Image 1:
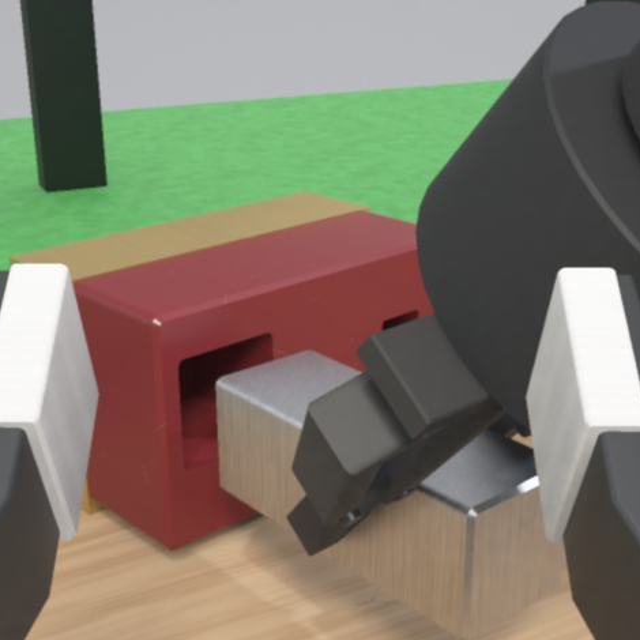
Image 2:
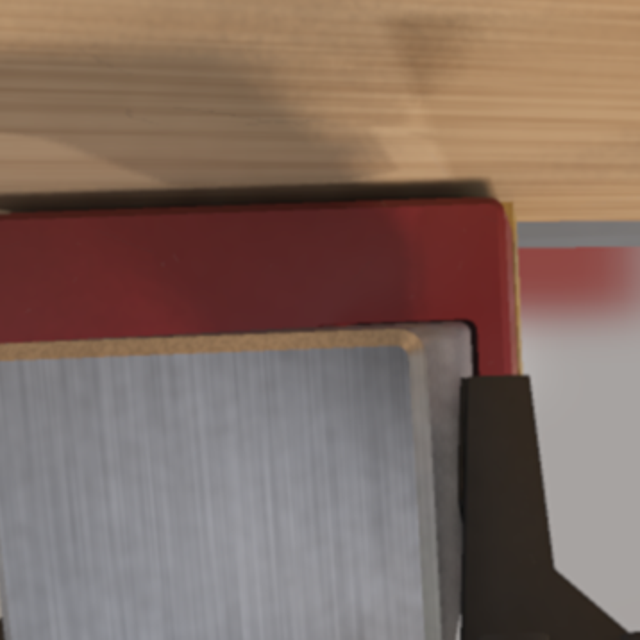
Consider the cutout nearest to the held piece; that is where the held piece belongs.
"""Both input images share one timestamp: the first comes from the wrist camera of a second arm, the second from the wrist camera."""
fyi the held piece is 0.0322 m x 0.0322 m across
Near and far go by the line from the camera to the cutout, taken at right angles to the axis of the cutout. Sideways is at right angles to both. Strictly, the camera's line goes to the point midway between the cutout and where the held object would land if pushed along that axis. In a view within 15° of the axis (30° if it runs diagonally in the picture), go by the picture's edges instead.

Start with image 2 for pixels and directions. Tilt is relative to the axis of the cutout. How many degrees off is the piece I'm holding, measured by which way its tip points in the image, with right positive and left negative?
-3°
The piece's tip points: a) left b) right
a
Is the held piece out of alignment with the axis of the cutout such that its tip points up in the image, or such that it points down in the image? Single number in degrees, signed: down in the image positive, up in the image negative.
1
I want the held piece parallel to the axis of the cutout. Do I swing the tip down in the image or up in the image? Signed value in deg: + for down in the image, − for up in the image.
-1
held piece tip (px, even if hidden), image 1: [265, 417]
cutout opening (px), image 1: [229, 400]
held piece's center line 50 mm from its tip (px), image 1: [394, 486]
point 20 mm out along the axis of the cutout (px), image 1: [276, 422]
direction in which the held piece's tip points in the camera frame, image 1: [-0.64, -0.29, 0.71]
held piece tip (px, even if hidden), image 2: [384, 413]
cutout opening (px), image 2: [398, 403]
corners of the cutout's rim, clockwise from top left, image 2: [310, 324], [477, 318], [484, 480], [322, 487]
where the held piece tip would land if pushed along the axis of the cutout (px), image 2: [398, 404]
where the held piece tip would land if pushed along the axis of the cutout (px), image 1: [229, 400]
